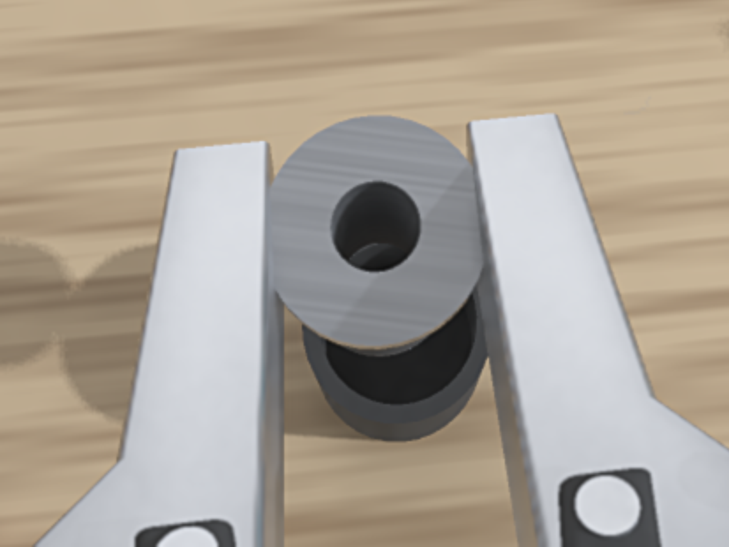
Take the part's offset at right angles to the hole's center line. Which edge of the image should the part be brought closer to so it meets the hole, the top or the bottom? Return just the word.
bottom

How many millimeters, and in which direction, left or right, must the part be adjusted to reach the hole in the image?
2.1 mm, right

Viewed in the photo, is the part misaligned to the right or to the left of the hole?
Left
